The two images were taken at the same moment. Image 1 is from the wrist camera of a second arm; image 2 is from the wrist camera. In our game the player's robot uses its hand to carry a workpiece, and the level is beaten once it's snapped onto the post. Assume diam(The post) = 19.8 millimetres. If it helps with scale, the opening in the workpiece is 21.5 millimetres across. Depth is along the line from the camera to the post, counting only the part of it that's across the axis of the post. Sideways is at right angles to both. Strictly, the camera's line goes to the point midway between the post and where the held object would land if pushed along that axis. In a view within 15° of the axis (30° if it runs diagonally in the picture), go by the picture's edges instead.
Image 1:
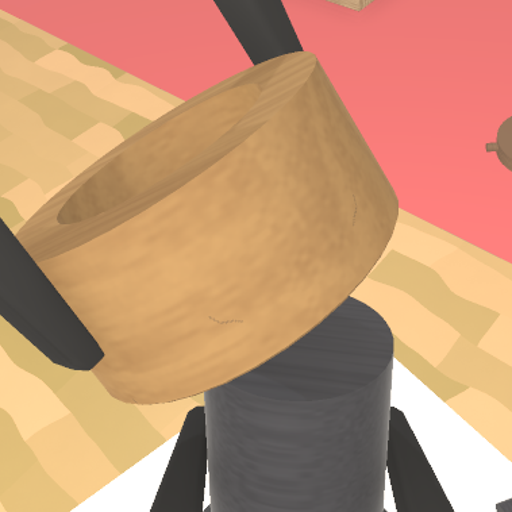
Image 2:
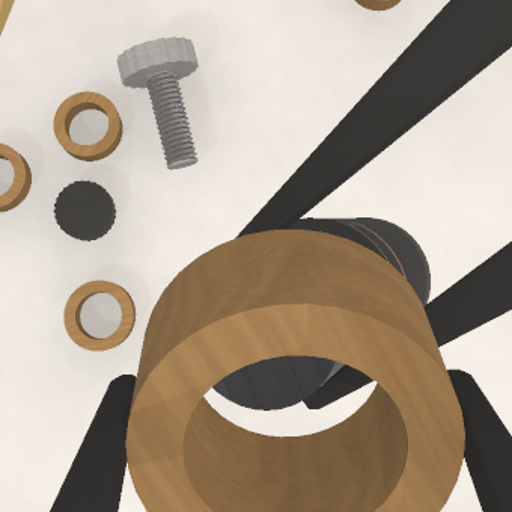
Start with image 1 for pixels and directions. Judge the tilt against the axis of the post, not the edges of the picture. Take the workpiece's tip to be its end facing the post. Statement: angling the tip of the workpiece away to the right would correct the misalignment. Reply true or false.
false

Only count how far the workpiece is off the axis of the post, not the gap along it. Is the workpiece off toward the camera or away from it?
toward

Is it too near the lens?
Yes

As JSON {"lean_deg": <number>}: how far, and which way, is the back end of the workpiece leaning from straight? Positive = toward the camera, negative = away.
{"lean_deg": -4}

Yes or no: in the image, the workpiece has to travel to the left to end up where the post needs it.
No

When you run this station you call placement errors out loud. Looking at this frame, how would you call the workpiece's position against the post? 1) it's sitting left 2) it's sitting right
1

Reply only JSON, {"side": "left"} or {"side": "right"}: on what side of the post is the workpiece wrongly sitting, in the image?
{"side": "left"}
